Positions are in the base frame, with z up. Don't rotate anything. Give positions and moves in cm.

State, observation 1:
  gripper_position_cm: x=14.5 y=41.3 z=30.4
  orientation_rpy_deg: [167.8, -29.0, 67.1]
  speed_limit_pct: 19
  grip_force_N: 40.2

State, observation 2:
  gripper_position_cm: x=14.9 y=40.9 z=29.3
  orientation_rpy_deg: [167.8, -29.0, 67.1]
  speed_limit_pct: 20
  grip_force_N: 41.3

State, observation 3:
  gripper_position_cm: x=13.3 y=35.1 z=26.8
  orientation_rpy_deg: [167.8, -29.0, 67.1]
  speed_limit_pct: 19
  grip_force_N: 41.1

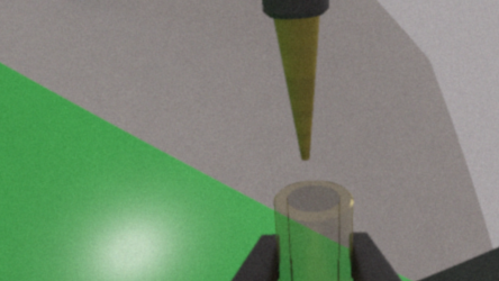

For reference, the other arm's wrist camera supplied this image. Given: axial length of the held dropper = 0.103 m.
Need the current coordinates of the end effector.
x=13.3 y=35.1 z=26.8
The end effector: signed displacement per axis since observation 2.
x=-1.6 y=-5.8 z=-2.5
